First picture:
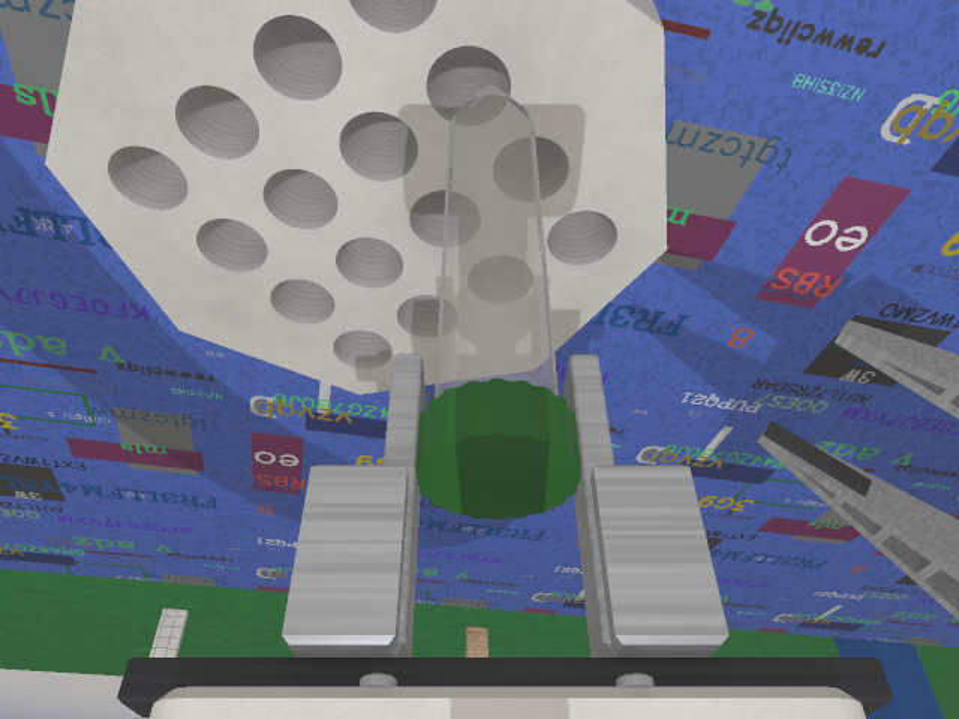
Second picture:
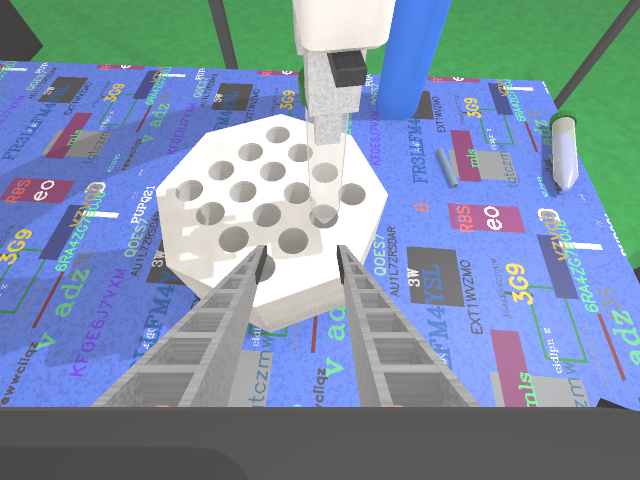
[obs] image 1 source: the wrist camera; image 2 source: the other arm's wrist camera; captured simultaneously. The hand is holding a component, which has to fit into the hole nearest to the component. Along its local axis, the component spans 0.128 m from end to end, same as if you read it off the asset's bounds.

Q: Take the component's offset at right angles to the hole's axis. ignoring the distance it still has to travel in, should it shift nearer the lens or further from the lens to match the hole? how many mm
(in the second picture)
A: further from the lens, 6 mm
